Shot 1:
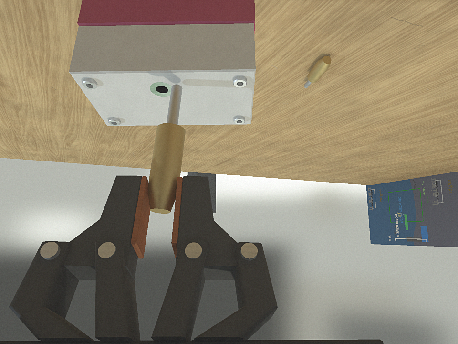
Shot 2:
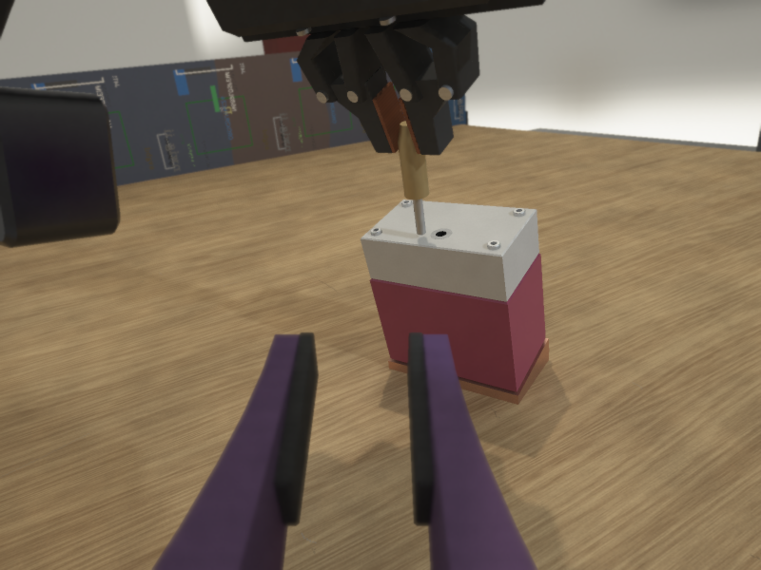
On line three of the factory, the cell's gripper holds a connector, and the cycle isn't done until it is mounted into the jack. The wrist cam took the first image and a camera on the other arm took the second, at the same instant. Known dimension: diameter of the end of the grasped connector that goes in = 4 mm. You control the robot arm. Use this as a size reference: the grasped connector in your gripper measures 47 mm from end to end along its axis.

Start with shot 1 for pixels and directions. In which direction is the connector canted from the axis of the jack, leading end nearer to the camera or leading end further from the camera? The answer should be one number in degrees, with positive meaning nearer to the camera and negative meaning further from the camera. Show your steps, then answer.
Leading end at (177, 86)
30 mm back along its center line: (166, 161)
If it were straight, that would be at (172, 161)
The difference has a component of 1.3 px further from the camera
At about 1.18 px/mm, that's 1.3 / 1.18 = 1.1 mm
Its tail end leans asin(1.1 / 30) = 2° that way, so its leading end points nearer to the camera
Answer: 2

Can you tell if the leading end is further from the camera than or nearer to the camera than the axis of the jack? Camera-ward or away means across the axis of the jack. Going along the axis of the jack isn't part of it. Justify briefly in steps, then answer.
Shot 1: leading end at (177, 86), jack at (162, 89)
Shot 2: leading end at (421, 233), jack at (441, 233)
Let g be the gap along the axis, d the offset away from shot 1's camera, and s the offset to the right in shot 1
s ≈ 5.5 mm
In shot 1 it looks -1.8 mm out along the axis: 0.82 g + 0.57 d - 0.01 s = -1.8
In shot 2 it looks -8.1 mm across the axis (right is positive): 0.71 d - 0.71 s = -8.1
Solving: g = 2.0 mm, d = -5.9 mm
Answer: nearer

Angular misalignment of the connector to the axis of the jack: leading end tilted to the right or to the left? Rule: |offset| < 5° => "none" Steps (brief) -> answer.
Leading end at (177, 86)
30 mm back along its center line: (166, 161)
If it were straight, that would be at (172, 161)
The difference has a component of 5.0 px to the left
At about 3.02 px/mm, that's 5.0 / 3.02 = 1.7 mm
Its tail end leans asin(1.7 / 30) = 3° that way, so its leading end points to the right
Answer: none

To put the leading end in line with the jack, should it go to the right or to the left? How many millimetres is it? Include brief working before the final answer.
Leading end at (177, 86), jack at (162, 89)
Gap along the axis ≈ 2.0 mm
Pushed straight in, it lands at (177, 81)
Its miss has a component of 14.8 px to the right
Scale that way ≈ 2.7 px/mm
Offset = 14.8 / 2.7 = 5.5 mm
Answer: left, 5.5 mm
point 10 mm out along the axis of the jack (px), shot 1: (160, 111)
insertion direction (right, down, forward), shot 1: [0.00, -0.93, 0.37]
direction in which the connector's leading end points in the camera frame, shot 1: [0.06, -0.94, 0.35]
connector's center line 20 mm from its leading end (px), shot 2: (416, 189)
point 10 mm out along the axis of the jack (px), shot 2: (437, 212)
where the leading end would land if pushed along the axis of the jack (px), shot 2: (422, 237)

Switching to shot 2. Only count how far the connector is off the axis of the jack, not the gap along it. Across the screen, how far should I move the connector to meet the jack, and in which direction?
8.1 mm to the right
